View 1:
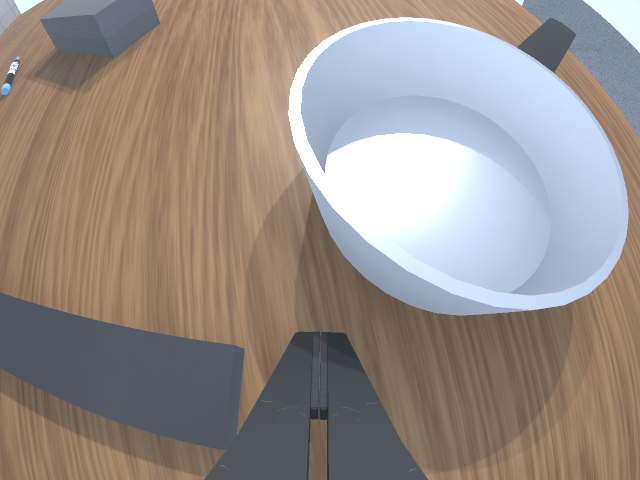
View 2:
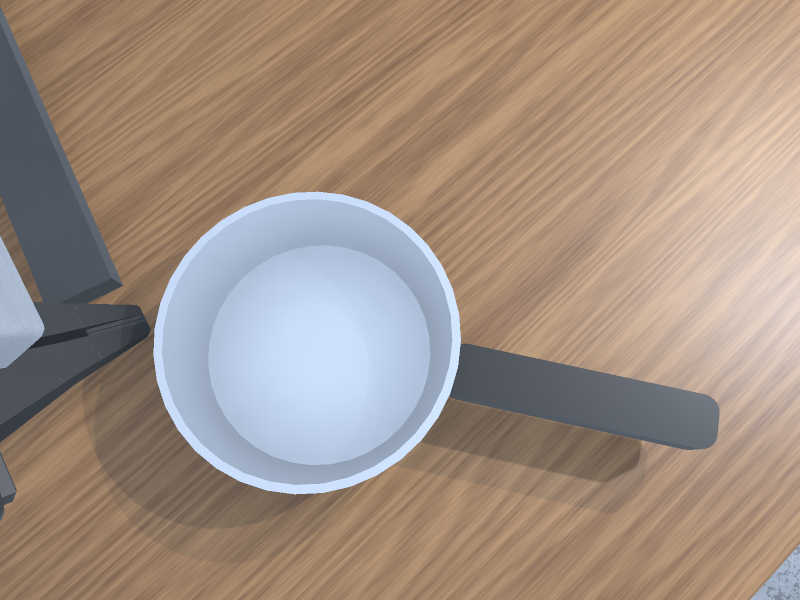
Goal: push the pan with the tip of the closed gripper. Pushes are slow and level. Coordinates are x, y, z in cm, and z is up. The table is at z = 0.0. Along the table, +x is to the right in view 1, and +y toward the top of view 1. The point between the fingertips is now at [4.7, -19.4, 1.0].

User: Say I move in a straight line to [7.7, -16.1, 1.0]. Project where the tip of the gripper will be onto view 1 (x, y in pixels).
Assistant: [406, 234]

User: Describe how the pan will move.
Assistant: It slides along with almost no turn.

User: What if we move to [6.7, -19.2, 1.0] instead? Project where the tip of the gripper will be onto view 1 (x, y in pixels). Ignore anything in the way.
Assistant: [385, 327]

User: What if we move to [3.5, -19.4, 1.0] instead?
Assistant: [278, 337]

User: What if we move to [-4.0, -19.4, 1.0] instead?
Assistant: [82, 319]
